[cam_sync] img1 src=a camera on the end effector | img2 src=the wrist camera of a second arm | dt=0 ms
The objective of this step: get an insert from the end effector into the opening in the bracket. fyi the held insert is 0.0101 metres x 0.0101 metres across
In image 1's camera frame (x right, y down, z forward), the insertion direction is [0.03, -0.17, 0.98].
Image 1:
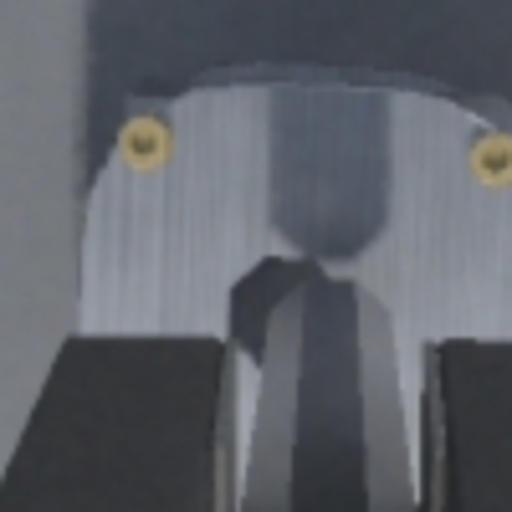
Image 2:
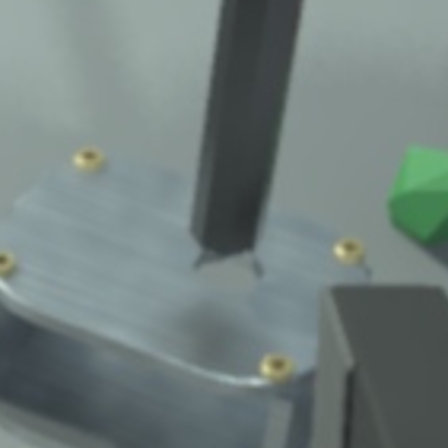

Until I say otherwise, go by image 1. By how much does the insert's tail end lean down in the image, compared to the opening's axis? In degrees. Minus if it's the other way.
0
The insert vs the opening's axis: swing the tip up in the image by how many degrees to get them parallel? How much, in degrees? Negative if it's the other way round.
0
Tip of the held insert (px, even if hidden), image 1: (330, 336)
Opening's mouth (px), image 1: (286, 315)
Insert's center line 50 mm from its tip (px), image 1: (328, 467)
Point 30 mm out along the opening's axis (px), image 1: (279, 379)
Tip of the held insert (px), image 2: (225, 236)
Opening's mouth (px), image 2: (228, 269)
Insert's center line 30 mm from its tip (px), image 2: (252, 64)
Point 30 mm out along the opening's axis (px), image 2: (254, 105)
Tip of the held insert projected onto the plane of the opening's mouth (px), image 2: (218, 283)
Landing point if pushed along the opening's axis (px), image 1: (330, 318)
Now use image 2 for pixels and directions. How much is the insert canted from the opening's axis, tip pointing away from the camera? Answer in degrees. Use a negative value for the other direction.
0
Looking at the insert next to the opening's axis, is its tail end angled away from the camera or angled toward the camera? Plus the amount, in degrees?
0°
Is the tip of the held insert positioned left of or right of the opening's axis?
Left
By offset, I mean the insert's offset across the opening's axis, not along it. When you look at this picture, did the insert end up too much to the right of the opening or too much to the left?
left
